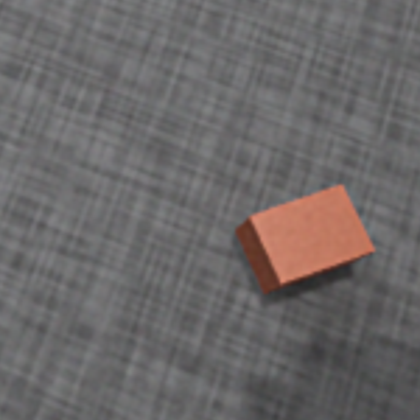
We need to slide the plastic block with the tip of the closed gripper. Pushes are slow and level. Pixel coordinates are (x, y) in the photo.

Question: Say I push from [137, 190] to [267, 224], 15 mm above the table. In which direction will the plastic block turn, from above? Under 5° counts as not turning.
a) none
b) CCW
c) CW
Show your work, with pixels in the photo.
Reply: In the photo, it goes mostly right.
The center of mass is at [302, 239]. Projected to the push's height, it's at [307, 236].
The push's line passes through the center of mass.
Pushing right, through the center of mass, slides it with almost no turn.
Answer: a
